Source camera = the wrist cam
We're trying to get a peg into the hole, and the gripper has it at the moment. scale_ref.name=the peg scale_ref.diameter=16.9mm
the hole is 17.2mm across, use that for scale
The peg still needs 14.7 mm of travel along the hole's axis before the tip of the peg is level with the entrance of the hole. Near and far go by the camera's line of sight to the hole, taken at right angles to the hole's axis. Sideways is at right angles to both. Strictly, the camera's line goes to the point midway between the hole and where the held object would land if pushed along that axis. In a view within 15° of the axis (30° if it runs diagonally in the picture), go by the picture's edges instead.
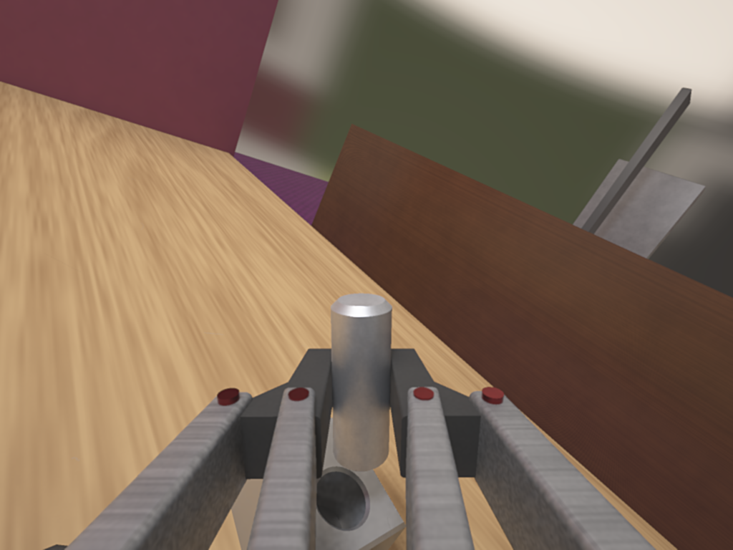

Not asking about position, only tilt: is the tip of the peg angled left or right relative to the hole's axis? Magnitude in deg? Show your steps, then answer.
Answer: Tip at (361, 454)
30 mm back along its center line: (361, 364)
If it were straight, that would be at (405, 383)
The difference has a component of 47.9 px left
At about 3.63 px/mm, that's 47.9 / 3.63 = 13.2 mm
Its top leans asin(13.2 / 30) = 26° that way, so its tip points right
=> 26° right
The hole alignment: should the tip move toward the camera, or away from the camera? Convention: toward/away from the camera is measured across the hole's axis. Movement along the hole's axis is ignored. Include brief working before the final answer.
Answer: Tip at (361, 454), hole at (342, 496)
Gap along the axis ≈ 14.7 mm
Pushed straight in, it lands at (342, 484)
Its miss has a component of 8.8 px away from the camera
Scale that way ≈ 2.82 px/mm
Offset = 8.8 / 2.82 = 3.1 mm
=> Toward
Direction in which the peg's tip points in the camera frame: [0.00, 0.98, 0.21]
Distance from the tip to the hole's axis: 3.6 mm
